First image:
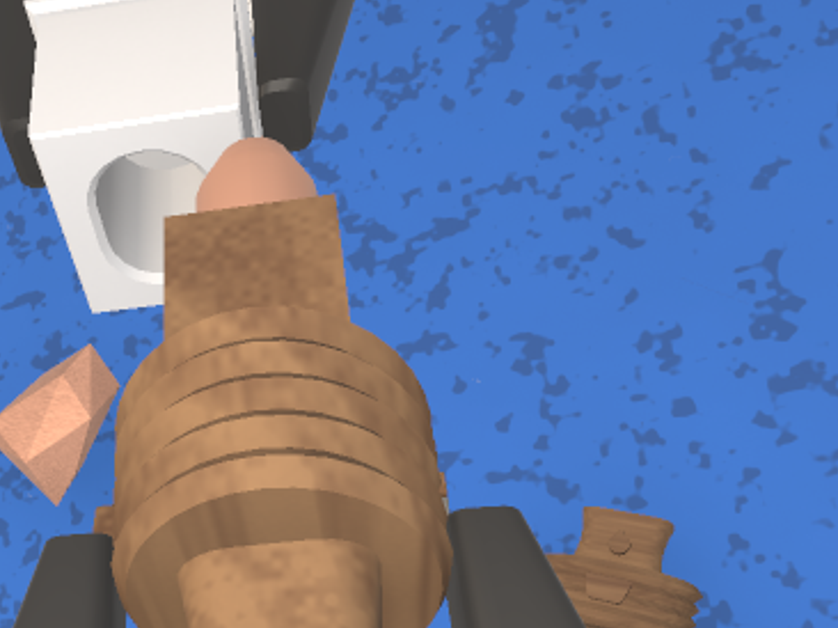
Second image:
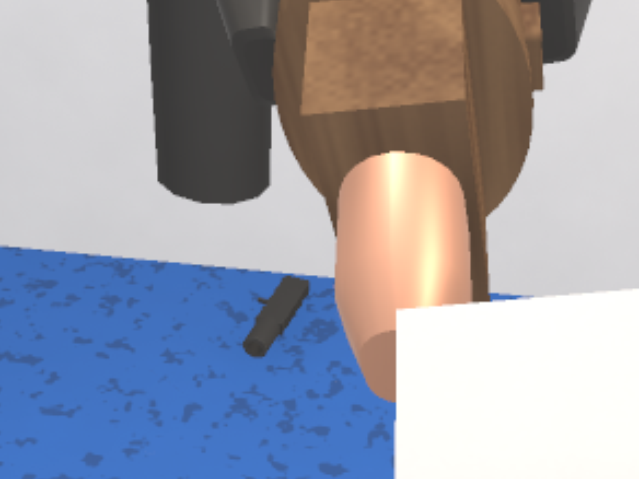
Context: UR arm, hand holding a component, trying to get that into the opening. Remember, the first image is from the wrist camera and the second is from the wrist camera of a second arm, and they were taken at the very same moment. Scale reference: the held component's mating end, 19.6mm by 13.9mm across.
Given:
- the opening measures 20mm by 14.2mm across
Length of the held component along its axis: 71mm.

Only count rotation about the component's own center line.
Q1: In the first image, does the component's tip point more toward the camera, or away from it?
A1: Away
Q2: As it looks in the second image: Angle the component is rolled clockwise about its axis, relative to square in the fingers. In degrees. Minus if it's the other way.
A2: +3
